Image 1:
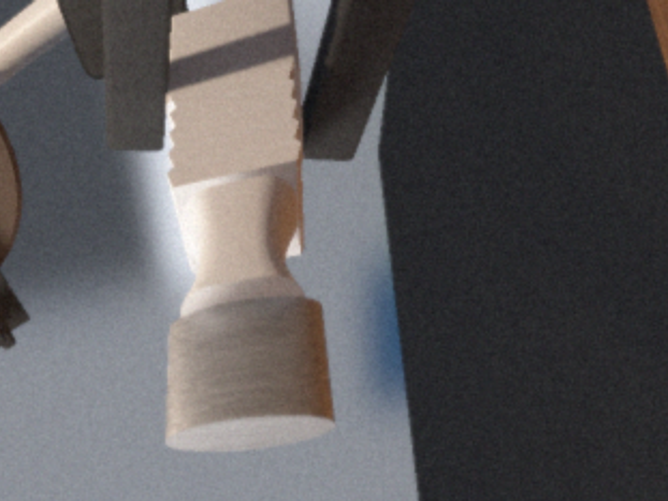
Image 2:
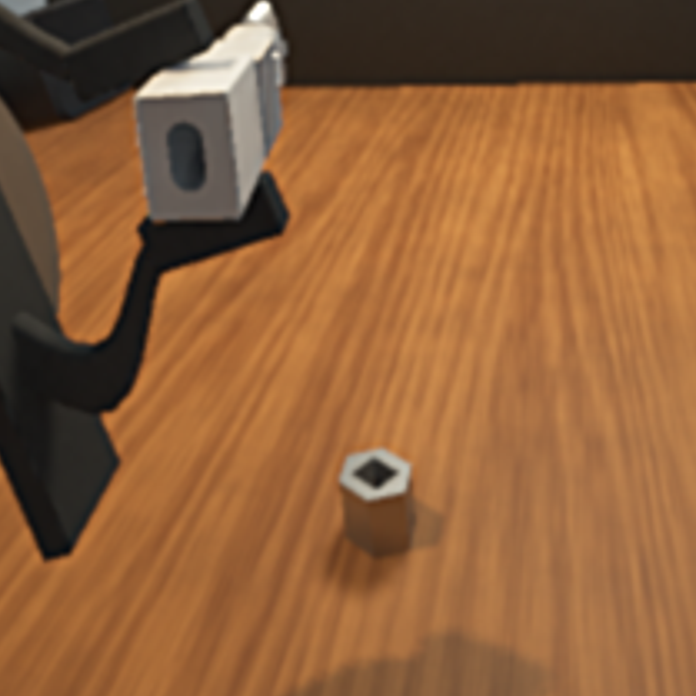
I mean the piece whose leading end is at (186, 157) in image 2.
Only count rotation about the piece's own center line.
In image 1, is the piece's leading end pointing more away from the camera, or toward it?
away
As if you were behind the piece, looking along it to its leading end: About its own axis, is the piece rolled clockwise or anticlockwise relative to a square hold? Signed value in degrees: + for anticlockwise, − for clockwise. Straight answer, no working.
18
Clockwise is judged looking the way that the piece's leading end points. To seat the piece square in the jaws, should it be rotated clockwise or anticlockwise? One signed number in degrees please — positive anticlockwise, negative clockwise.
-18
